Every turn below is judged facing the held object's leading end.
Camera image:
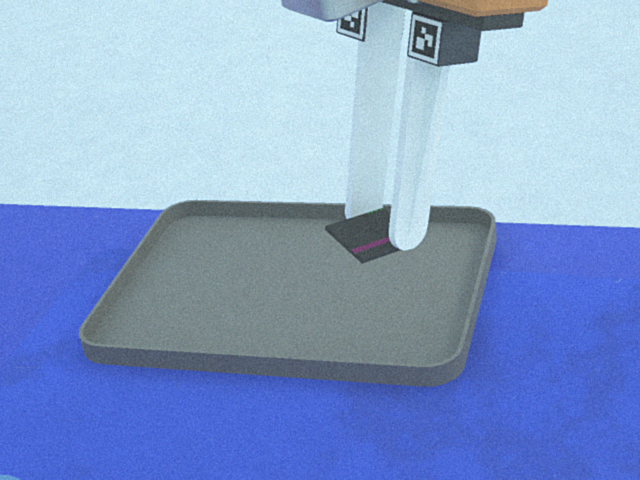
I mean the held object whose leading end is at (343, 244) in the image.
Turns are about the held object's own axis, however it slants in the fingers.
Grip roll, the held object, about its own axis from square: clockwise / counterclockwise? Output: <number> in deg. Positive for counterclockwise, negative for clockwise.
-15.6

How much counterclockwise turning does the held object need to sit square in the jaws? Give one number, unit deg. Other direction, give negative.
15.6

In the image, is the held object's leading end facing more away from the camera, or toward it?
toward
